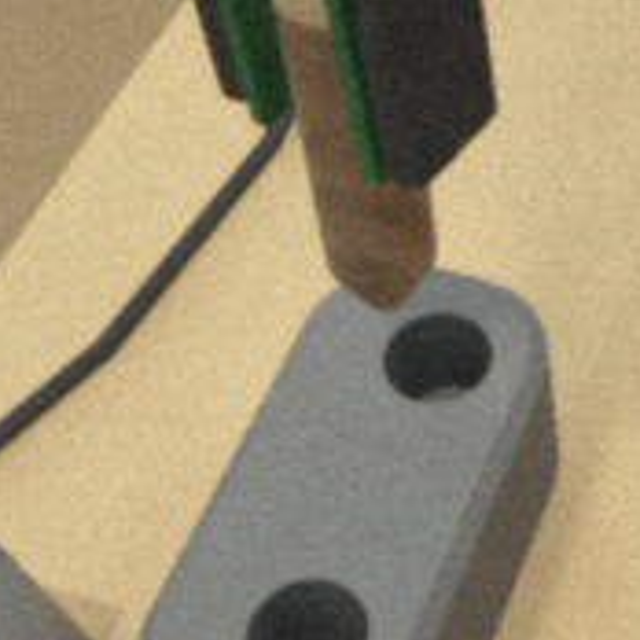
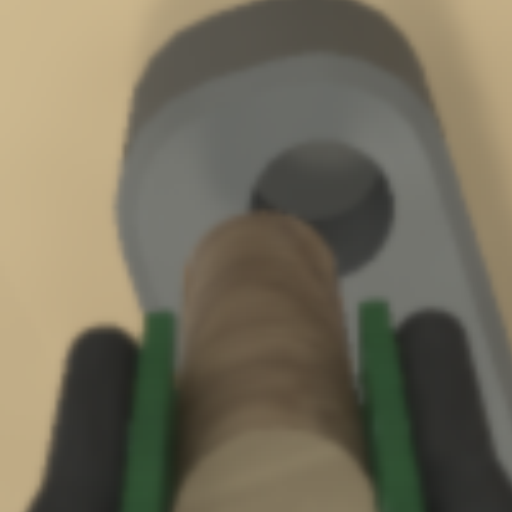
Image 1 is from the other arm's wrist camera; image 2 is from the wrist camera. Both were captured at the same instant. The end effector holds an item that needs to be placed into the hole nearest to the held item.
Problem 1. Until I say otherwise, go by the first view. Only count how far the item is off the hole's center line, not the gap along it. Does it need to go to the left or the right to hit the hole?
right
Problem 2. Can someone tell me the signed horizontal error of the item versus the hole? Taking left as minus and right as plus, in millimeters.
-4 mm
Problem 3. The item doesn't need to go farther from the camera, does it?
No, it doesn't.
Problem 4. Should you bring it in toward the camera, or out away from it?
In toward the camera
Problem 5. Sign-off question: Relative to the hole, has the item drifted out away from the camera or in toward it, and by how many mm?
Out away from the camera, 4 mm
